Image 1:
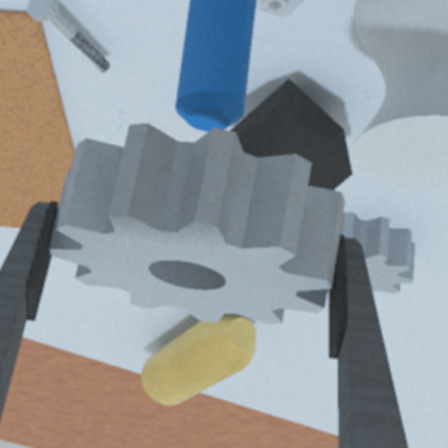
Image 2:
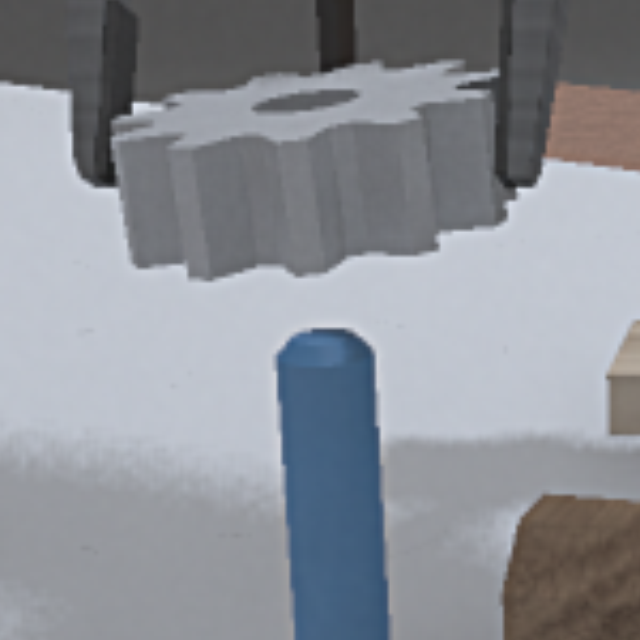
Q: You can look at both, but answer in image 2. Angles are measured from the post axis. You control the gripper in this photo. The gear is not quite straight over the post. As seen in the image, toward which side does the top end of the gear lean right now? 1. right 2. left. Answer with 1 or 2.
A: 2
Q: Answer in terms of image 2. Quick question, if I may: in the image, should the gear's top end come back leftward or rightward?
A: It should come back 4.5° rightward.
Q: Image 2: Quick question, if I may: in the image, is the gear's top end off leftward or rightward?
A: It is off 4.5° leftward.
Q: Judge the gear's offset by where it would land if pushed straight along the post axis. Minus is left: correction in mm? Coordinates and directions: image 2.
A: -0.6 mm
